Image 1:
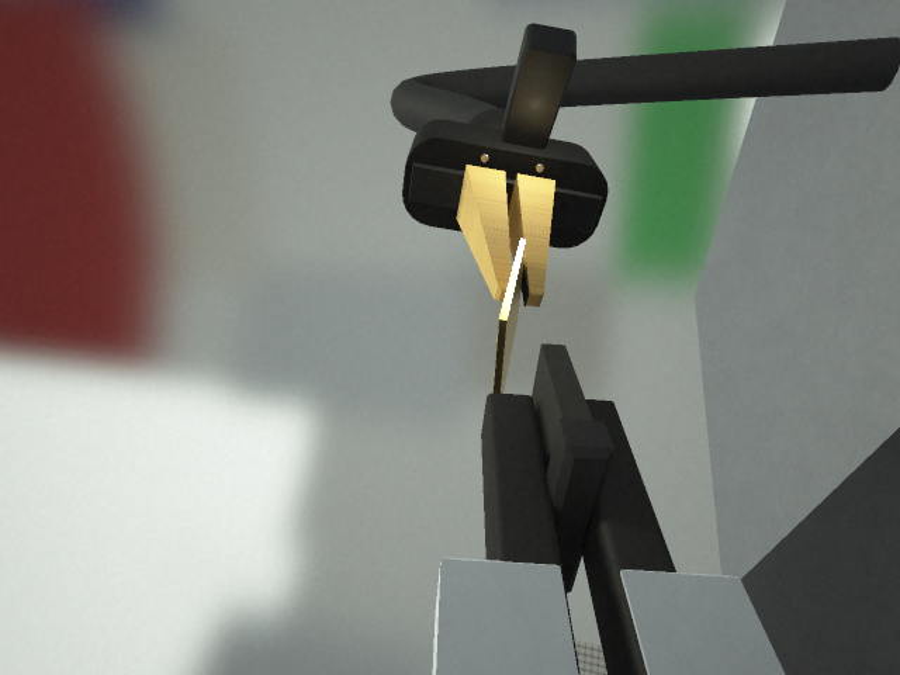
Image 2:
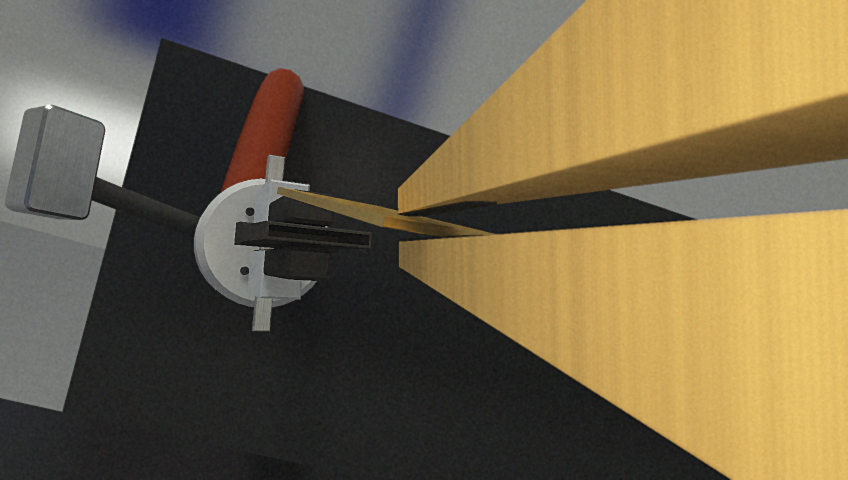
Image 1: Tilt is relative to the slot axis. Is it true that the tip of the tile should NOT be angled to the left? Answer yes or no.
yes
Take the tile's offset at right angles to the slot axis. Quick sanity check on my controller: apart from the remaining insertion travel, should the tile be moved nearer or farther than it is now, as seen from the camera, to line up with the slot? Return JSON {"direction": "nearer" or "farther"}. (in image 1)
{"direction": "farther"}
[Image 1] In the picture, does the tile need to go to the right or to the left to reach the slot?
It needs to go to the right.
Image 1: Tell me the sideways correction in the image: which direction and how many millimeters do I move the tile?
Right, 11.4 mm
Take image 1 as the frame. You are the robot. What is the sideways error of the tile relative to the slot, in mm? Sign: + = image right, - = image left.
-11.4 mm
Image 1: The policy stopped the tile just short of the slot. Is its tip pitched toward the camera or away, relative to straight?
Its tip is pitched toward the camera.
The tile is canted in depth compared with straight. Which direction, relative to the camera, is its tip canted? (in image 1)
Toward the camera
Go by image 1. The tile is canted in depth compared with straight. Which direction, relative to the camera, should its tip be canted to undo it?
Away from the camera
